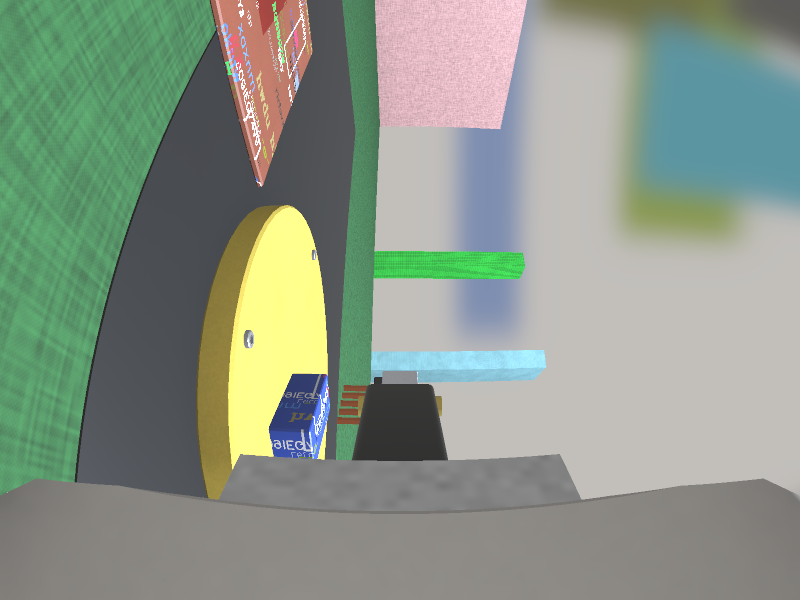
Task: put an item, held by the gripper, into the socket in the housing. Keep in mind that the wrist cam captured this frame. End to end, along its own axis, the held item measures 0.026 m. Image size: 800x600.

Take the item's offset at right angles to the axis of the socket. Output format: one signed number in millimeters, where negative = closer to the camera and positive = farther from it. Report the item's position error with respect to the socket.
-4.6
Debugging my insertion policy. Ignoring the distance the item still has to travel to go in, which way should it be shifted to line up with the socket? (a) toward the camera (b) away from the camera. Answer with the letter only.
b
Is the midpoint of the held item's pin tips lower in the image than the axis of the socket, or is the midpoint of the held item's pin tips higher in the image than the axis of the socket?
higher
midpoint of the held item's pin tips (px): x=340, y=403
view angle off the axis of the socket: 79.9 degrees
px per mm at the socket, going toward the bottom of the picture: 2.9
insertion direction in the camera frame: [-1.00, 0.00, 0.00]
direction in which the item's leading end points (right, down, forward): [-1.00, -0.01, -0.02]
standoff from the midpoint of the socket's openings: 7.2 mm
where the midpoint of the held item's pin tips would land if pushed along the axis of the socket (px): x=319, y=402
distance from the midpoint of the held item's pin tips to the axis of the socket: 6.9 mm
